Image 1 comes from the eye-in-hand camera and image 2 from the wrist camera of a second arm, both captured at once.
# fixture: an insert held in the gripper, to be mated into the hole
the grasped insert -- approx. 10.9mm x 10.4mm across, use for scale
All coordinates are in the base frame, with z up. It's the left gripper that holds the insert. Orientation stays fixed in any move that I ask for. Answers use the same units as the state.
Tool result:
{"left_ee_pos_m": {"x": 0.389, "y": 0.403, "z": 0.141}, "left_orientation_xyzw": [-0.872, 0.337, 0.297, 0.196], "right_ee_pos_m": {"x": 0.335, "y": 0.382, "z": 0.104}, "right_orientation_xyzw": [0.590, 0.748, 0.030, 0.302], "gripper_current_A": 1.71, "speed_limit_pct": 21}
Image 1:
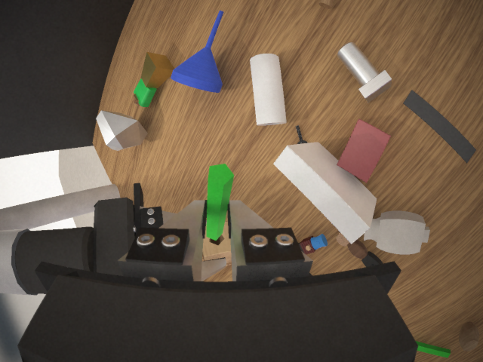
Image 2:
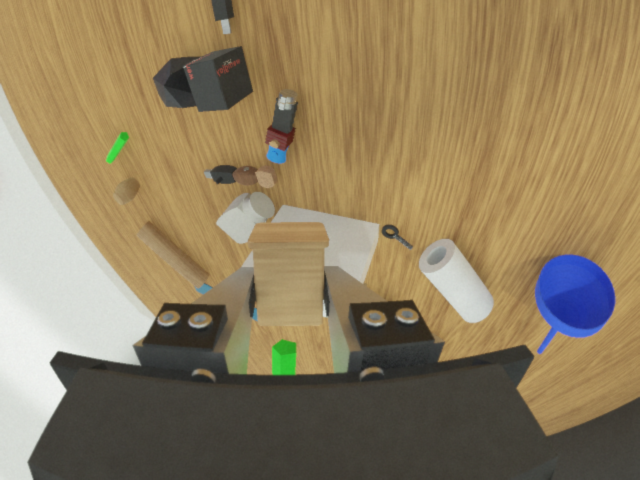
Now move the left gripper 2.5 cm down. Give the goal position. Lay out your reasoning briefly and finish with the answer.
Now at {"x": 0.389, "y": 0.403, "z": 0.141}
Move by {"x": 0.000, "y": 0.000, "z": -0.025}
x: 0.389 + 0.000 = 0.389
y: 0.403 + 0.000 = 0.403
z: 0.141 - 0.025 = 0.116
Answer: {"x": 0.389, "y": 0.403, "z": 0.116}
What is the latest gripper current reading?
1.71 A
